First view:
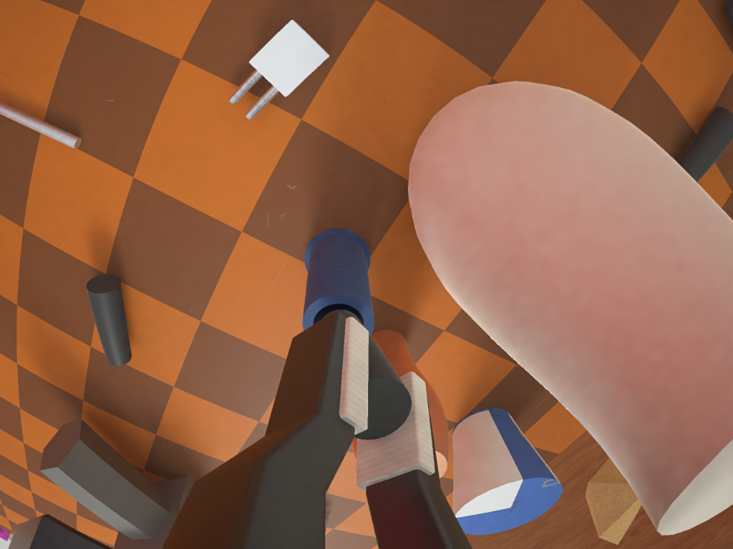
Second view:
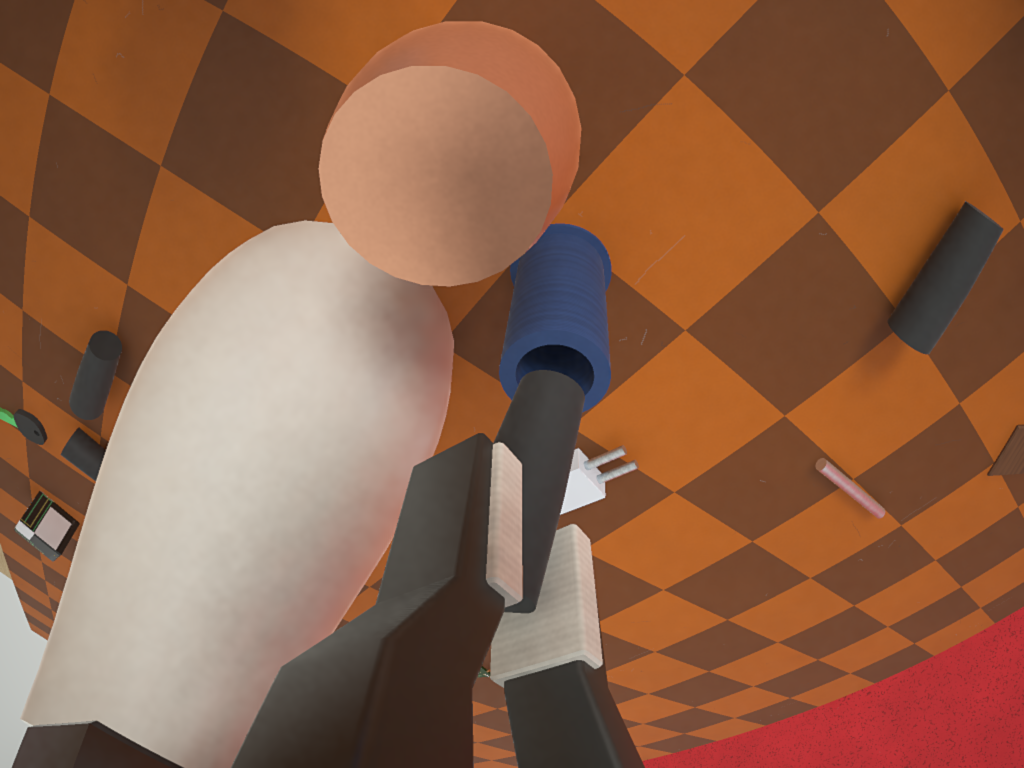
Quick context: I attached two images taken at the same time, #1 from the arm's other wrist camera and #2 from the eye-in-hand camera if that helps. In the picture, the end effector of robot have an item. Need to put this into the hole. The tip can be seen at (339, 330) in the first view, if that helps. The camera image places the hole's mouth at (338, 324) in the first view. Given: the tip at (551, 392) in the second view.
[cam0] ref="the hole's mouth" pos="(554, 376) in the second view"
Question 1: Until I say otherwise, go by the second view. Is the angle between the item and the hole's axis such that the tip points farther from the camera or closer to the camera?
closer
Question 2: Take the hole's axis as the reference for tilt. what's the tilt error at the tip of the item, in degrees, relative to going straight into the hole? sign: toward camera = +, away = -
+11.4°
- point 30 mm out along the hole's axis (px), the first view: (340, 396)
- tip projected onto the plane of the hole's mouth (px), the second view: (552, 379)
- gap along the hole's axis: 3.9 mm
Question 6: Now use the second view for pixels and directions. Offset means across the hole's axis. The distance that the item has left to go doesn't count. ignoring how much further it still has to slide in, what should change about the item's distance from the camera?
make it closer
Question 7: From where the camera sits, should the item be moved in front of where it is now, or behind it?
in front
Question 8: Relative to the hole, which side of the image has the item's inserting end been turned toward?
Right
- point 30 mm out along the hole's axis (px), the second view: (546, 495)
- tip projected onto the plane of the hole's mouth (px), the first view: (339, 322)
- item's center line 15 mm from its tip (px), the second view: (531, 457)
